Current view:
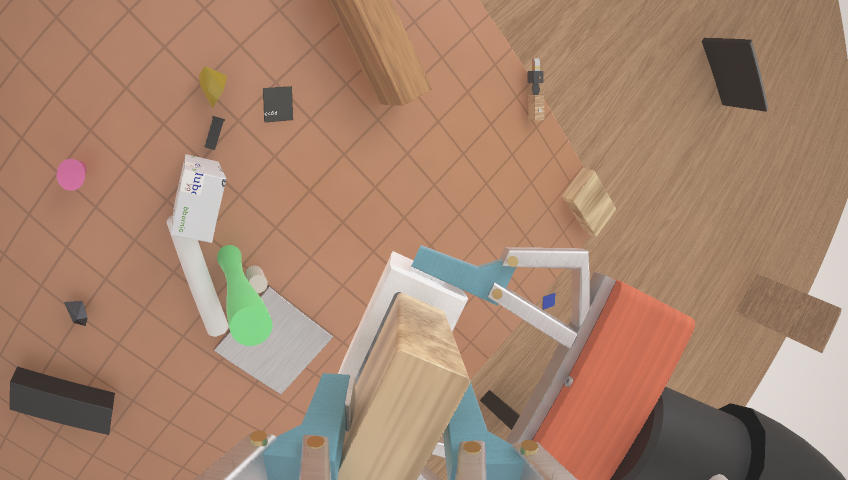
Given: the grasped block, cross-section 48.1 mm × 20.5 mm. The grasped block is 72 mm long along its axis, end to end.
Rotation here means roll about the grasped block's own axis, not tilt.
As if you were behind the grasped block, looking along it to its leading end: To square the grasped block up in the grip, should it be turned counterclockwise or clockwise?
Counterclockwise
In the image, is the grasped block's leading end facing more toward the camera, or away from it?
Away
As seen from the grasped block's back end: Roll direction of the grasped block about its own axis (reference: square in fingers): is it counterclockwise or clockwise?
Clockwise
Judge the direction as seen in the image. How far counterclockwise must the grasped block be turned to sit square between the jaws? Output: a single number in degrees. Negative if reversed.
22
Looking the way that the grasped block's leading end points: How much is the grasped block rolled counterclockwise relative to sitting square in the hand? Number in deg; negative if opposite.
-22
